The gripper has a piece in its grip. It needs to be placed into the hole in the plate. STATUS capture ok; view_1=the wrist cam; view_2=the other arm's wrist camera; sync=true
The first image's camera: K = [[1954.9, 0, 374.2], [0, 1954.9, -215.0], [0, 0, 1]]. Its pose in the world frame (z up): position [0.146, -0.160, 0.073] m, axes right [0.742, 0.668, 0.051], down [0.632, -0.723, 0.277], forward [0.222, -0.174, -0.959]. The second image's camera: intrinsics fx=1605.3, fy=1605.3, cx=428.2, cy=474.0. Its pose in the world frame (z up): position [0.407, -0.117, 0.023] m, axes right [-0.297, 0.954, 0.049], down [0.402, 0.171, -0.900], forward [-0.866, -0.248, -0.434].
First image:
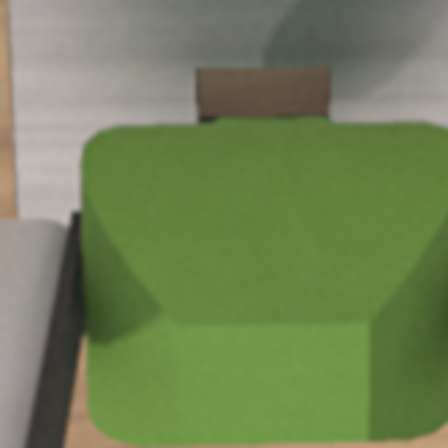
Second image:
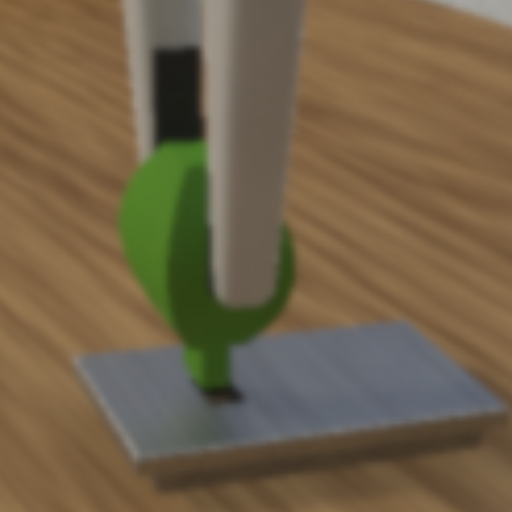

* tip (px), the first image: [273, 139]
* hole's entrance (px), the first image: [263, 100]
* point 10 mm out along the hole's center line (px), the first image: [263, 155]
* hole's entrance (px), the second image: [219, 390]
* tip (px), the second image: [206, 377]
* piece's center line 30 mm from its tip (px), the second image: [204, 189]
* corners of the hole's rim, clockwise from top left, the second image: [190, 379], [226, 375], [248, 401], [211, 406]
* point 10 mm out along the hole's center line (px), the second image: [218, 330]
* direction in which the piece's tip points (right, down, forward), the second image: [-0.05, 0.90, 0.43]
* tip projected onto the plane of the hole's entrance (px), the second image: [206, 393]
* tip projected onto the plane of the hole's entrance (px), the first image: [273, 124]

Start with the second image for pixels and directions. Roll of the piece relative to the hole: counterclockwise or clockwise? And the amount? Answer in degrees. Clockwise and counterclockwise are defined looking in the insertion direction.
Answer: 0°

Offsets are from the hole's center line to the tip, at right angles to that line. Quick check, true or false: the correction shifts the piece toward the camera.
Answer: False

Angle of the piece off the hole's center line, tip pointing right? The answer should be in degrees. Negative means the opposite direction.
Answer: 0

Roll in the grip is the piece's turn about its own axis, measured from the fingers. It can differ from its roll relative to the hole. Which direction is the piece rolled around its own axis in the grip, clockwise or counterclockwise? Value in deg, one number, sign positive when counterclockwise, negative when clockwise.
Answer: 0
